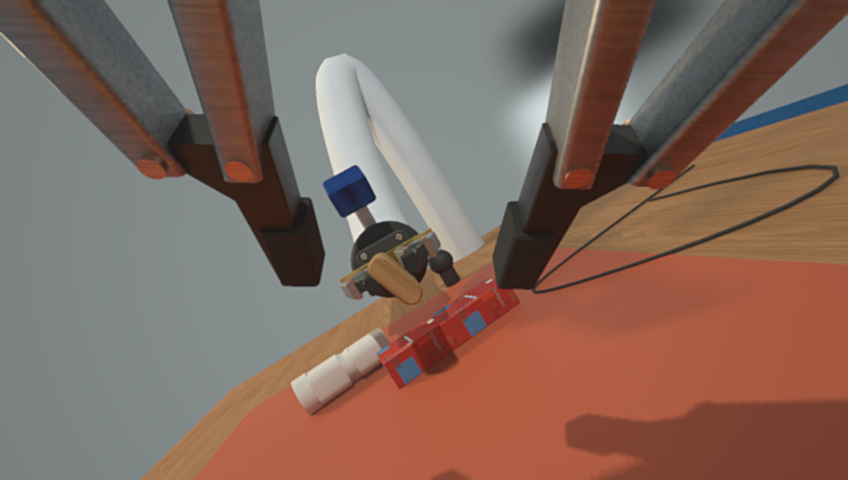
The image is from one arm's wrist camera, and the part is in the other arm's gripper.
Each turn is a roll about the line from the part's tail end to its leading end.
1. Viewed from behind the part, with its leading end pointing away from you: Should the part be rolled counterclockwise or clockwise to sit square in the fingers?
Counterclockwise
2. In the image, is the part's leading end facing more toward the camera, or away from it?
Toward
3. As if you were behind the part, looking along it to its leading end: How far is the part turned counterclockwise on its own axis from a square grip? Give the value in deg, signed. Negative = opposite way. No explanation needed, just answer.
-21
